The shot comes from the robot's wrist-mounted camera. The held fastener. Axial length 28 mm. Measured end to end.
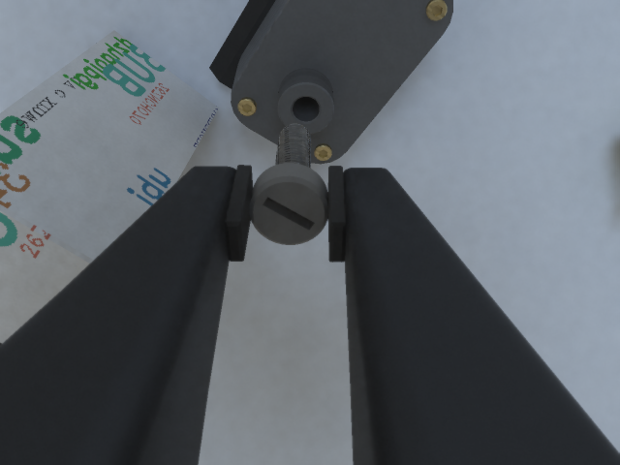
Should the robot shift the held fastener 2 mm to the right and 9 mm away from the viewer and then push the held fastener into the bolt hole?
No. Swing the held fastener's rear end 6.2° away from the viewer, pivoting on its tip. Then make that move, and guide it straight in.
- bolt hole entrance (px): (306, 110)
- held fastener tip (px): (295, 138)
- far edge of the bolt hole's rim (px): (305, 122)
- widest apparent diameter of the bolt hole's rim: 27 px
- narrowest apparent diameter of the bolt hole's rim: 25 px
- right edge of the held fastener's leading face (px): (310, 138)
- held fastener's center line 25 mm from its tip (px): (289, 203)
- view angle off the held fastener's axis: 22.4°
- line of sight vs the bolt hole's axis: 25.8°
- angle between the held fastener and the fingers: 4.8°
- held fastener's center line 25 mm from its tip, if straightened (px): (293, 218)
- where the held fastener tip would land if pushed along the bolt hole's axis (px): (296, 72)
